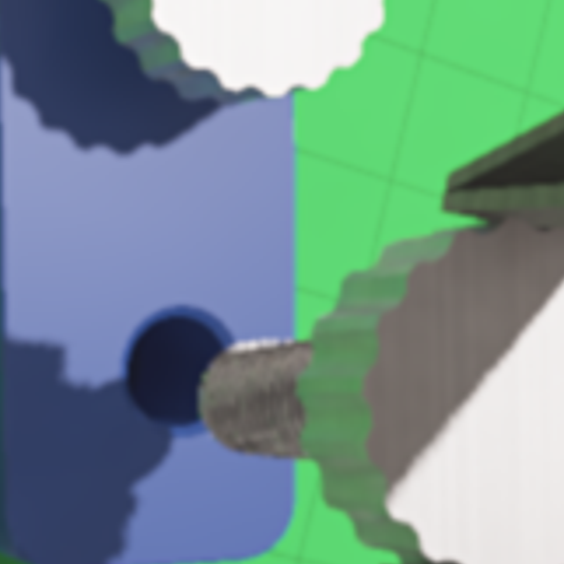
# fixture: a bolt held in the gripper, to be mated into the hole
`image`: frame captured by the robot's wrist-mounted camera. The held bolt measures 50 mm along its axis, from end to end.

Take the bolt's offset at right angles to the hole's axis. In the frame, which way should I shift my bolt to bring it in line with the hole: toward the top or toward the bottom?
top

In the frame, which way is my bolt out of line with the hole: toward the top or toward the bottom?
bottom

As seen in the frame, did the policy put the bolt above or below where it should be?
Below

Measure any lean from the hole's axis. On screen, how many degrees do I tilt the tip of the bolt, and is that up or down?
3°, up

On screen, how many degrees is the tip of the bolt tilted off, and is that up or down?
3°, down
